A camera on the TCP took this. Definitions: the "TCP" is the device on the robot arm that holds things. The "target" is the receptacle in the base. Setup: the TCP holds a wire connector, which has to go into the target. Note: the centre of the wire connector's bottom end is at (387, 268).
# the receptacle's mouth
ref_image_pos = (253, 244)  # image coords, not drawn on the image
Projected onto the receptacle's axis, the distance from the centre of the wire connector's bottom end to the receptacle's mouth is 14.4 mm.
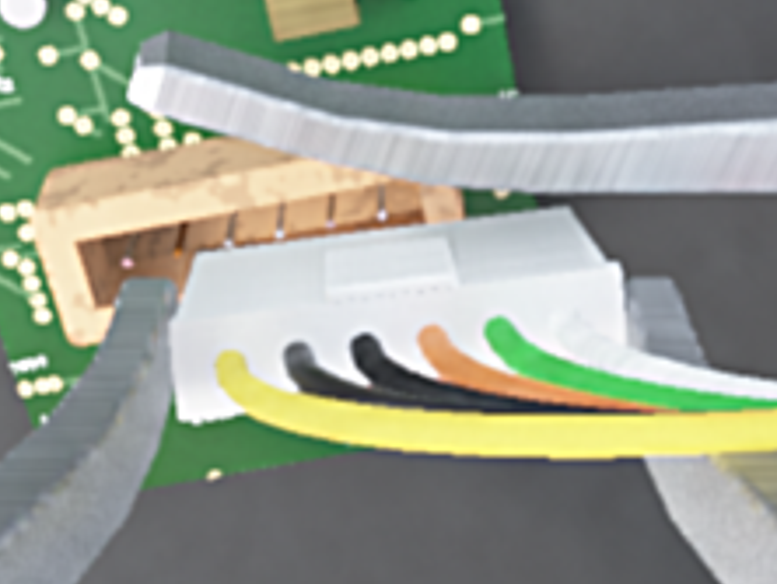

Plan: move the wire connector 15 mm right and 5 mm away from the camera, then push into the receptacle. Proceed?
No. That move goes the wrong way. Tilt the wire connector's rear end 13° away from the camera, pivoting on its leading end. Roll it 5° counterclockwise, as seen from its rear end. Shift the wire connector 15 mm left and 5 mm away from the camera. Then push it straight in.
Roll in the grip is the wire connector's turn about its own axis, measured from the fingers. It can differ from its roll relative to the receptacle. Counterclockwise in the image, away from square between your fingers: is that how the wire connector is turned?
Yes
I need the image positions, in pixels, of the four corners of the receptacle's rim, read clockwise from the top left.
(73, 240), (416, 176), (432, 248), (95, 310)
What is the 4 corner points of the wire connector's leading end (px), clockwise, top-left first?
(197, 252), (567, 206), (574, 284), (209, 330)
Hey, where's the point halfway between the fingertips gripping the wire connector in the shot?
(399, 316)
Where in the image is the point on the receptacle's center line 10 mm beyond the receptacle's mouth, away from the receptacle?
(247, 285)
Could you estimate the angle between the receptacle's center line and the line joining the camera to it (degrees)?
26°
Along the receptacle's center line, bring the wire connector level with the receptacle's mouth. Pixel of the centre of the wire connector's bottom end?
(386, 211)
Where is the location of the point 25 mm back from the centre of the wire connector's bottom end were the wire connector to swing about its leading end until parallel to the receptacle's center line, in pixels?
(389, 390)
